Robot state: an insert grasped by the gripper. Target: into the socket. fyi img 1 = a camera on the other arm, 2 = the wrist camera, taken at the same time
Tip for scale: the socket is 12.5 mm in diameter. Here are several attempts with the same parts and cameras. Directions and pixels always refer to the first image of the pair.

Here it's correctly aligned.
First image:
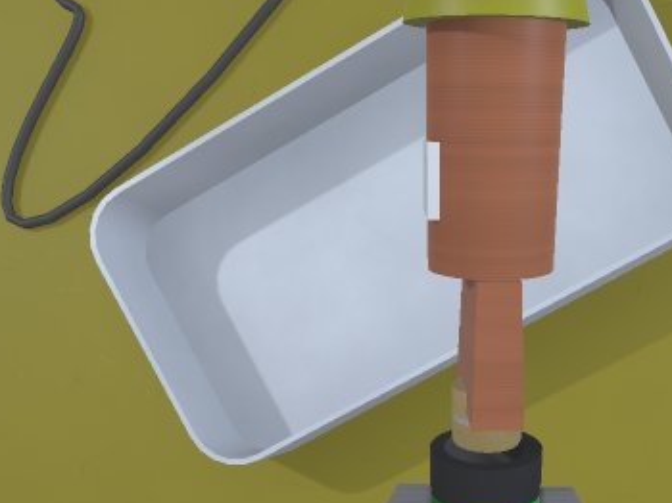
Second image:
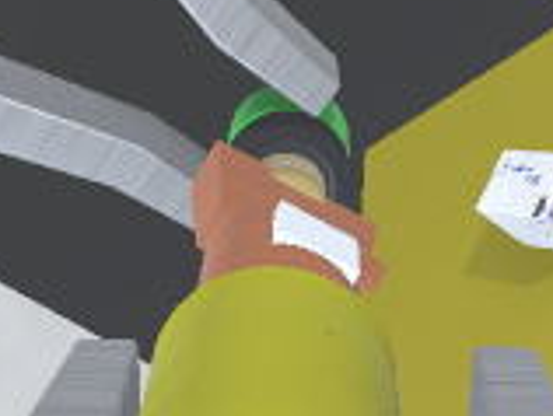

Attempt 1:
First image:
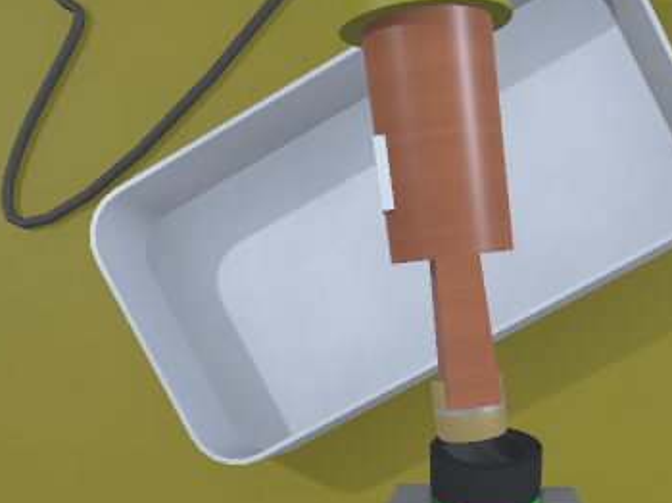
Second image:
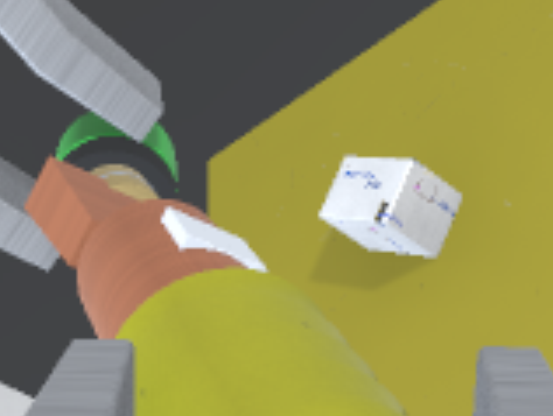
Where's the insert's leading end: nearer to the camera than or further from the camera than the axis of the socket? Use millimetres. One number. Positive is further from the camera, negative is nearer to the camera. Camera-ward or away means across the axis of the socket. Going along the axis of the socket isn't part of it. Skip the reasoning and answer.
-1.5

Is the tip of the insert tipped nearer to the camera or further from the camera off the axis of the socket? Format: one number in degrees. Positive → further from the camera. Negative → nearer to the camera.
-10
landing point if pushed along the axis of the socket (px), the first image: (472, 450)

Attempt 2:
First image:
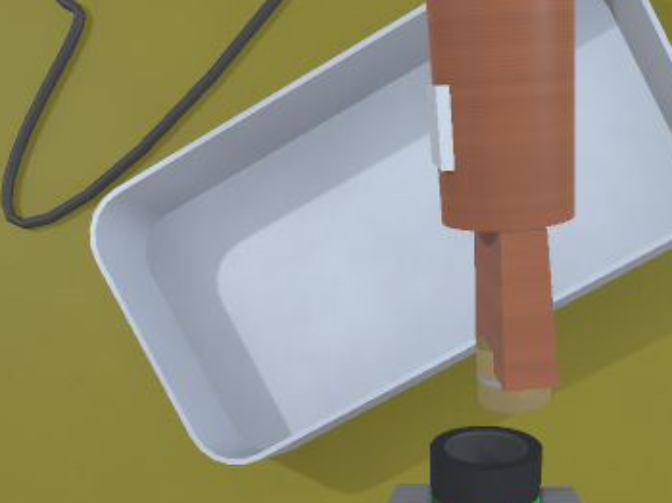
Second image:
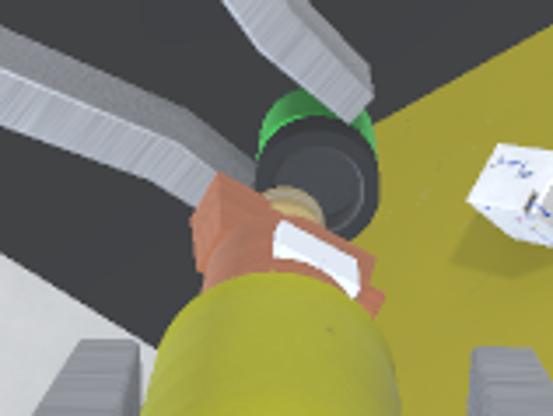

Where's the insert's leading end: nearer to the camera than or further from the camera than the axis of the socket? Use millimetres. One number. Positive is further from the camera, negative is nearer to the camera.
-2.2

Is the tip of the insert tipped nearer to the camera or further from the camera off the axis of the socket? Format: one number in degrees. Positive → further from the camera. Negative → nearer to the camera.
3
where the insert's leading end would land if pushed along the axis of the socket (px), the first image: (512, 452)

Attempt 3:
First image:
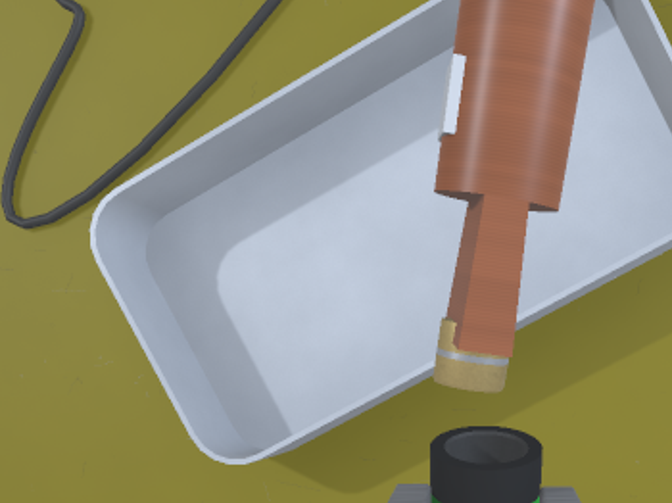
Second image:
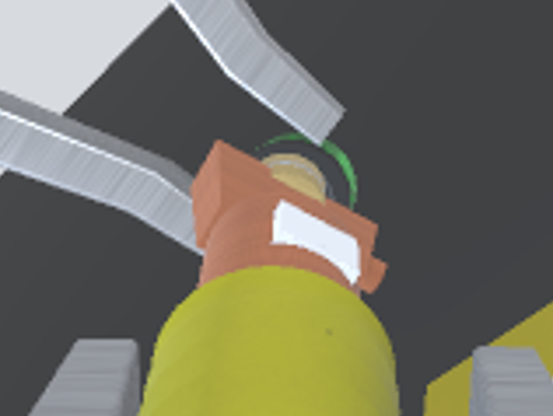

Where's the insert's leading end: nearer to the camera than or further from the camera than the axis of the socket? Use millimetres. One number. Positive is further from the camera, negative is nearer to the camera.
-1.4

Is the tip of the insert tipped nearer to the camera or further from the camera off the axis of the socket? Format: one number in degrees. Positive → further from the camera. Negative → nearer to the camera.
-10
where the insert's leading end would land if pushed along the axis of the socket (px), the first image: (467, 449)

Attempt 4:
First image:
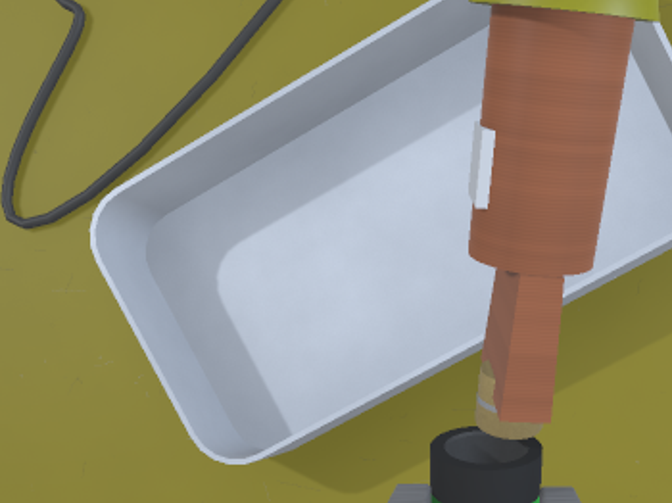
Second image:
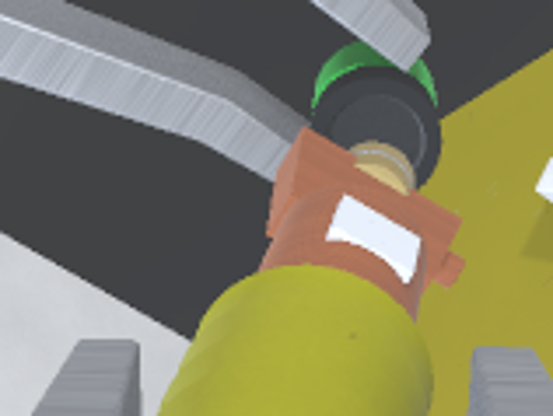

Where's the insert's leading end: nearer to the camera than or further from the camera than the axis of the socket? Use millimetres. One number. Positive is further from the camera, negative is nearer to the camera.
2.6

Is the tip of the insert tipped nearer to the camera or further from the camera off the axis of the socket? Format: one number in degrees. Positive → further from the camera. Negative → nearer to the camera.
4
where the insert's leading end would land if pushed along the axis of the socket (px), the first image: (507, 440)
